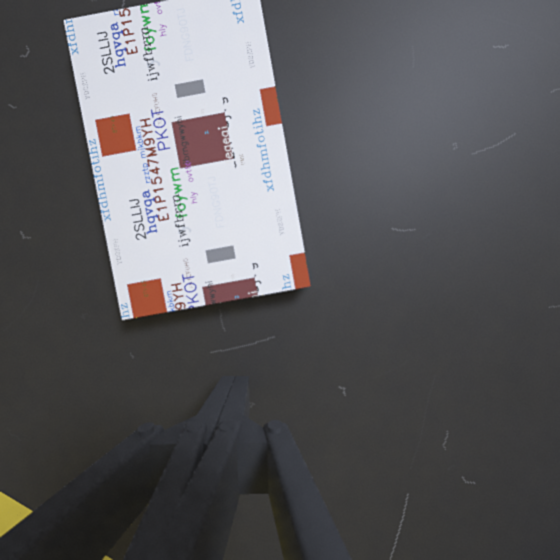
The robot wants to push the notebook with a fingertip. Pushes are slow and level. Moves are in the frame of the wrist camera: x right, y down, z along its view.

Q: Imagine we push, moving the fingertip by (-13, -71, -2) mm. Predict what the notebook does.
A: It slides along with almost no turn.

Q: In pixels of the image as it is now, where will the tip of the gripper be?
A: (207, 244)

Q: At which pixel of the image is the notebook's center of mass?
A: (193, 160)
